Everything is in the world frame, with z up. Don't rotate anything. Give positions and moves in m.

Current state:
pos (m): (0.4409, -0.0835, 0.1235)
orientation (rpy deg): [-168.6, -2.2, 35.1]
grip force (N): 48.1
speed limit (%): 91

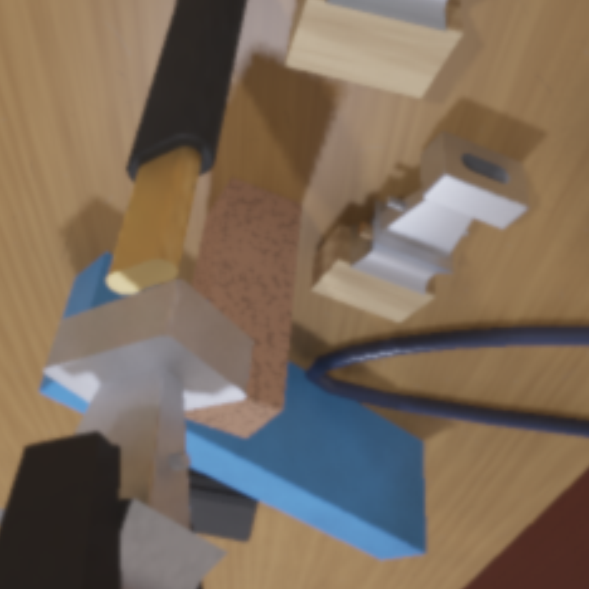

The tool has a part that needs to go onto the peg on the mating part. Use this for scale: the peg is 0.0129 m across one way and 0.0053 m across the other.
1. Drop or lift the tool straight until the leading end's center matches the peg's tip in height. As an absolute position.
(0.4409, -0.0835, 0.1127)
